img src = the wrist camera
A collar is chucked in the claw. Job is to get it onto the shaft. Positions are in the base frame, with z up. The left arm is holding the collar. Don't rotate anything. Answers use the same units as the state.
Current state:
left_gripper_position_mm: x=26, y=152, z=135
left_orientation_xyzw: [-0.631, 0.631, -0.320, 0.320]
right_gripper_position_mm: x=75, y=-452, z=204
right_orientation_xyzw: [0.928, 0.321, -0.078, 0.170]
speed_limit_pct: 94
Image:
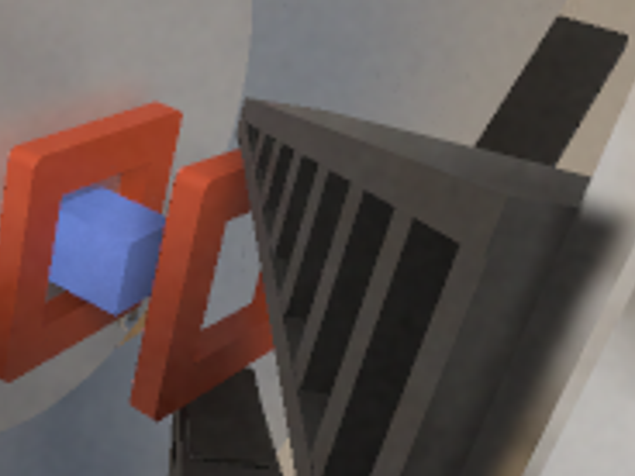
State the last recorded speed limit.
94%
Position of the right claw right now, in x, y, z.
x=75, y=-452, z=204
